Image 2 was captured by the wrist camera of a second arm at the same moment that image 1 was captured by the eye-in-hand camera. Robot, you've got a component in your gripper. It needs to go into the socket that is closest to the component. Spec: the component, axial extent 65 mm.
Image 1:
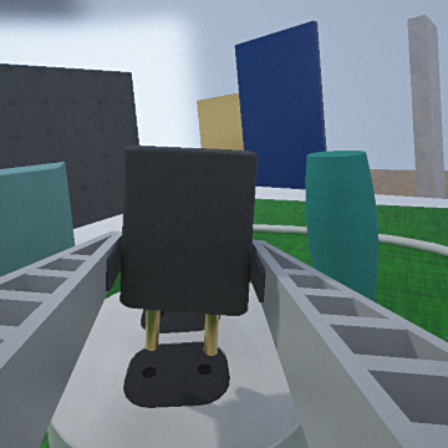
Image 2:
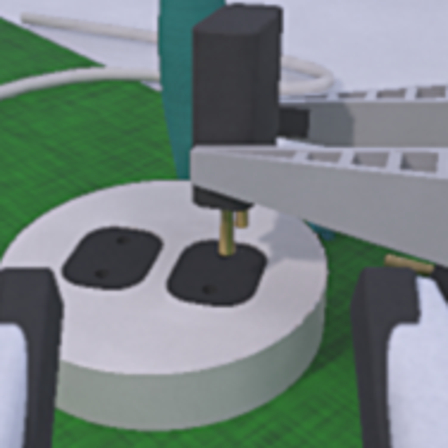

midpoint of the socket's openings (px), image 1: (176,370)
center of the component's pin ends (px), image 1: (180,350)
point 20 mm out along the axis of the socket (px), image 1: (170,314)
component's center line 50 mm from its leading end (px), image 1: (188,197)
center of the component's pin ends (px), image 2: (234,239)
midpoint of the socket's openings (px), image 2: (217,271)
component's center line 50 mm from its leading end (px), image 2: (238,73)
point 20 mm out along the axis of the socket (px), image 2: (216,216)
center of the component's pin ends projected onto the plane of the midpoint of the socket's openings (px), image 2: (234,268)
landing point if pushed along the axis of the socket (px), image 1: (184,381)
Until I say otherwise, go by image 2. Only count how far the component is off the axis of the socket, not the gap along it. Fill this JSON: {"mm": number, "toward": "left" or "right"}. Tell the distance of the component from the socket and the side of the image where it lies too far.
{"mm": 5, "toward": "right"}
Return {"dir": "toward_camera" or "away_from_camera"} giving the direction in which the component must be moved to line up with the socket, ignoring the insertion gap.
{"dir": "toward_camera"}
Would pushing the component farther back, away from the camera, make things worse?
Yes
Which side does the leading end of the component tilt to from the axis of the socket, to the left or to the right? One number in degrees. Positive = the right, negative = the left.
-2
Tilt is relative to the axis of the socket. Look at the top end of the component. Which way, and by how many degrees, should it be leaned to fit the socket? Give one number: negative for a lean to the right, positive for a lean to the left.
+2°
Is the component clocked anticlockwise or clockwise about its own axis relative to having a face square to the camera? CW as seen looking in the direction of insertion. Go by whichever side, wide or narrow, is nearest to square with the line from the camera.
clockwise
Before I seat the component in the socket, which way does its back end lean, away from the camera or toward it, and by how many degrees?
Away from the camera, by 8 degrees.
